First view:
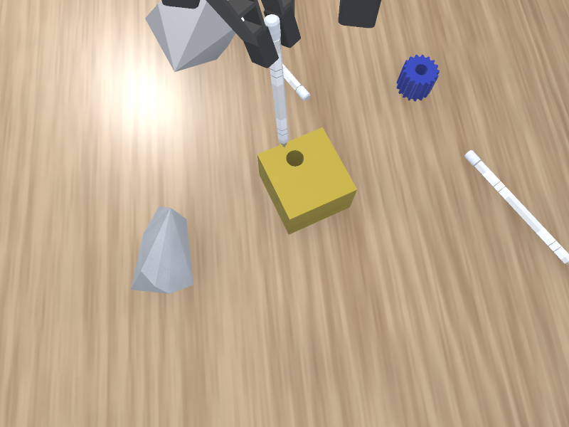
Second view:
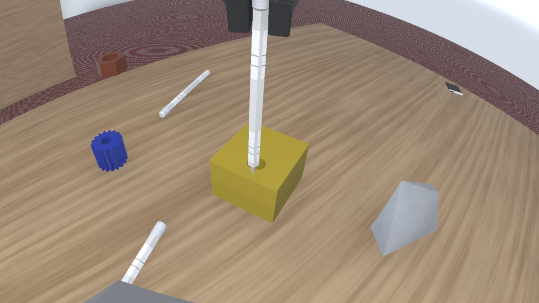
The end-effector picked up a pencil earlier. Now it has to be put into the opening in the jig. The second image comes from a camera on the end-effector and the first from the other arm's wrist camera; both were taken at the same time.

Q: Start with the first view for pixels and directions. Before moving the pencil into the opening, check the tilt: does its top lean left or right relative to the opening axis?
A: Left

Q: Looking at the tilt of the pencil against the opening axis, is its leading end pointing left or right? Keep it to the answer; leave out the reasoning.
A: Right

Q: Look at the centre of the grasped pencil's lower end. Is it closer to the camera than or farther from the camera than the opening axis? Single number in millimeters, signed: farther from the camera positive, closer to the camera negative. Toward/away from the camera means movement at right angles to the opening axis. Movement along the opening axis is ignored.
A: +7.4

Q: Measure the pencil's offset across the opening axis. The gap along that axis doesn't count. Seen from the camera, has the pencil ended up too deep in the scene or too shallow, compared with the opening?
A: Too deep

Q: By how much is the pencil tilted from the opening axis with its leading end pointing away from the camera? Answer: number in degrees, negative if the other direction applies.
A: -3

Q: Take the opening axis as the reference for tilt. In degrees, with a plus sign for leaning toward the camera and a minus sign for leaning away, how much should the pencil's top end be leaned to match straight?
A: +3°

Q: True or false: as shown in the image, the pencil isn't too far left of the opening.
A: False

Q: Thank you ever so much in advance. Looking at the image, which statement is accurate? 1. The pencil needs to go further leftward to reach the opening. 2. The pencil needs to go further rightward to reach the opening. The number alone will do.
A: 2
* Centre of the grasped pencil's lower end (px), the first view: (284, 147)
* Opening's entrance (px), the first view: (295, 158)
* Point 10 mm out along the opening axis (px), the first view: (295, 151)
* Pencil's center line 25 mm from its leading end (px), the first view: (282, 126)
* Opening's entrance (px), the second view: (256, 163)
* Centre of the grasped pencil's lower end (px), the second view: (253, 173)
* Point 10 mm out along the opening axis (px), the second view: (257, 151)
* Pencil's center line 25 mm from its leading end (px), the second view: (254, 144)
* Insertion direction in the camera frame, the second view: [-0.08, 0.75, 0.66]
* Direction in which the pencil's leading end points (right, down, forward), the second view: [-0.07, 0.69, 0.72]
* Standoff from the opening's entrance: 1.0 mm
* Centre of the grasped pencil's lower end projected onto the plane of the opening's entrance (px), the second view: (252, 174)
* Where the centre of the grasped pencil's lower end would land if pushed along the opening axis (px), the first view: (284, 147)

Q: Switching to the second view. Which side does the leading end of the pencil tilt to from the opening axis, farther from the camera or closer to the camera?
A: Farther
